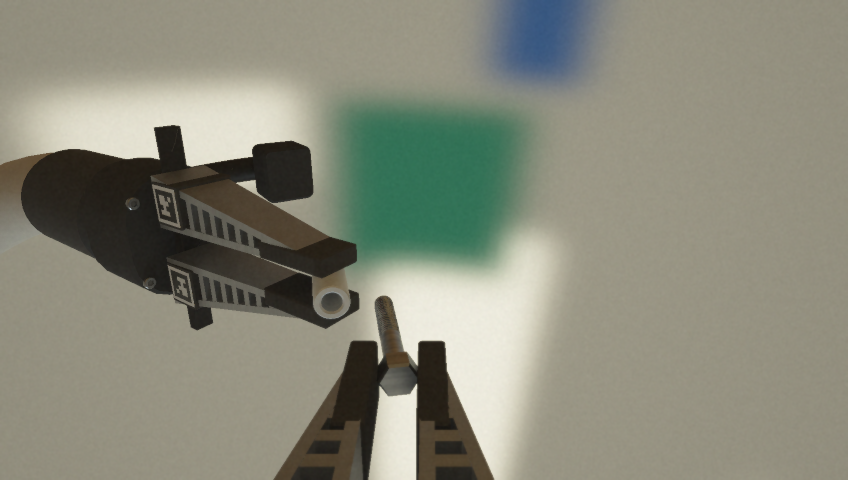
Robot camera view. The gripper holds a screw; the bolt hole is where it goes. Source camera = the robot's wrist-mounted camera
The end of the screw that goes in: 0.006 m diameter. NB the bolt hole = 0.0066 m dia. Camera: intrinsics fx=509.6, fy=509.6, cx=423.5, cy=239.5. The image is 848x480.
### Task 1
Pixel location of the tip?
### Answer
(383, 303)
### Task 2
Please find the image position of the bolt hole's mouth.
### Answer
(331, 303)
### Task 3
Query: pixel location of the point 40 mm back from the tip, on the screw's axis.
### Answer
(399, 381)
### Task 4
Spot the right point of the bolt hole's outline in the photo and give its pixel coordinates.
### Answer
(342, 300)
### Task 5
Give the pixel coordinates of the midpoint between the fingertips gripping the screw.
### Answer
(398, 368)
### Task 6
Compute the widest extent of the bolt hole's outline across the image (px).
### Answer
22 px
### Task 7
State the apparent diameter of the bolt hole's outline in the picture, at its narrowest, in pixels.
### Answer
19 px
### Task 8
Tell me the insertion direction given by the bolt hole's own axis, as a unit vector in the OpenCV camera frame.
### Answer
[-0.22, -0.34, 0.91]
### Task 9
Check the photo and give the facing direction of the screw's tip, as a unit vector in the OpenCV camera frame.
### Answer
[-0.17, -0.36, 0.92]
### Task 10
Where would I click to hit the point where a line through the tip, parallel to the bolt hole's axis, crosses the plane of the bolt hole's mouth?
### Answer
(383, 302)
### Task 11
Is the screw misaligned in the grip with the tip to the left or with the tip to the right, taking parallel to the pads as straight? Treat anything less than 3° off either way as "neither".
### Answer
Left
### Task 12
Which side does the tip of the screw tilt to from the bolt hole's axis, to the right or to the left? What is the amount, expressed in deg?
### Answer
Right, 3°
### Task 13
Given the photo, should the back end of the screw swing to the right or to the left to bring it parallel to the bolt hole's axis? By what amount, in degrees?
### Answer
Right, 3°
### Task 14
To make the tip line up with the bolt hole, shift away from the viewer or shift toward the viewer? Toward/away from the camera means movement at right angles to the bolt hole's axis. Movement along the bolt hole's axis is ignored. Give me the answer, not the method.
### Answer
Toward
